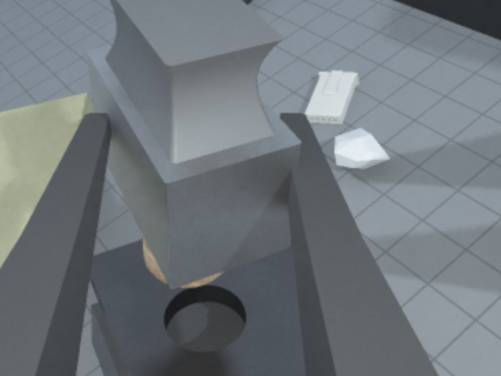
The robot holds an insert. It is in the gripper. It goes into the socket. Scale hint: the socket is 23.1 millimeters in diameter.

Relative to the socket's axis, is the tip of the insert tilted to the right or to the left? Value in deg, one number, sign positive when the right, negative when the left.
-2

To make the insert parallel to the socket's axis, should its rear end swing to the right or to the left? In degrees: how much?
left, 2 degrees

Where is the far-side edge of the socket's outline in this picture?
(202, 285)

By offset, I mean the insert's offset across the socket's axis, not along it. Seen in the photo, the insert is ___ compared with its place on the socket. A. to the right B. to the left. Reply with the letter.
B

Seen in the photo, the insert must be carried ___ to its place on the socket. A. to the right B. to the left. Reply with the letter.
A

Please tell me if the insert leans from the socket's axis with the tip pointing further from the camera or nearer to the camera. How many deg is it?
further, 3 degrees

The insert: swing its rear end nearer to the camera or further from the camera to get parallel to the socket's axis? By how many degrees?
further, 3 degrees

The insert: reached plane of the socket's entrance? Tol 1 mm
no

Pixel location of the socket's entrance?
(205, 316)

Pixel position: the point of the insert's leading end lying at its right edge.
(228, 252)

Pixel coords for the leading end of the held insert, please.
(187, 254)

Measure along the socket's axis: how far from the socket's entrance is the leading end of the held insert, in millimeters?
24 mm

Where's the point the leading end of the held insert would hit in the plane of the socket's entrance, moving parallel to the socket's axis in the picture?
(192, 316)
